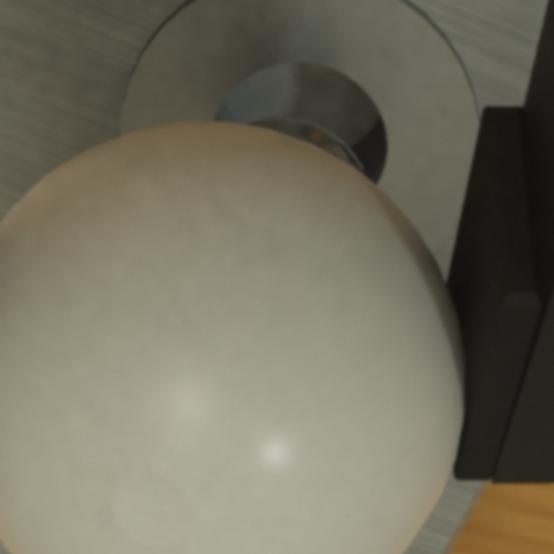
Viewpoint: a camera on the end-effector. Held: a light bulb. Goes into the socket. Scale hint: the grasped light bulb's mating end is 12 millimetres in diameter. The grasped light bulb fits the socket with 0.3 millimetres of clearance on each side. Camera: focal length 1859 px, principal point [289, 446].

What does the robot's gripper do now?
Tilt the light bulb's back end 6 deg right and 4 deg away from the camera, pivoting on its leading end. Move the light bulb 1 mm right and 1 mm away from the camera. Then slide it straight in.
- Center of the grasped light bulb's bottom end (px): [285, 199]
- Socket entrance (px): [299, 146]
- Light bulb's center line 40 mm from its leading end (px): [160, 494]
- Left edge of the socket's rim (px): [211, 137]
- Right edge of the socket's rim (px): [387, 155]
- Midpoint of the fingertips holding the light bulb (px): [207, 392]
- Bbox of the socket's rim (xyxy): [210, 62, 387, 226]
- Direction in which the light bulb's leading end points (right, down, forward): [0.15, -0.47, 0.87]
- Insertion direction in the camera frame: [0.04, -0.54, 0.84]
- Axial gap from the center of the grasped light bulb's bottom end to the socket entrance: 11 mm
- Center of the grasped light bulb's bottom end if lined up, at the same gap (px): [292, 211]
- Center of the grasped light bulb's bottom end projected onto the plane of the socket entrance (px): [292, 135]
